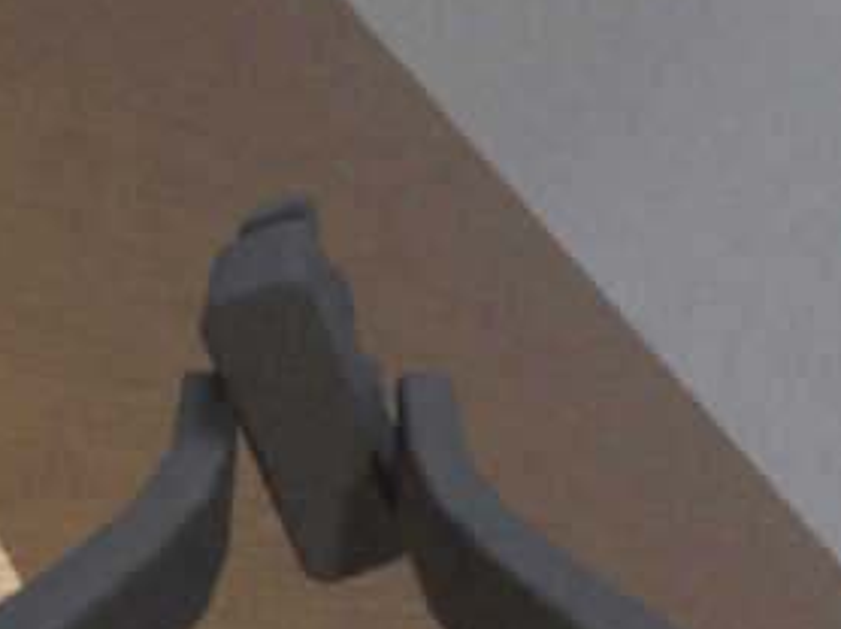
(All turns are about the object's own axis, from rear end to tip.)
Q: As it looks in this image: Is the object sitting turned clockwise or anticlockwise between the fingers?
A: anticlockwise
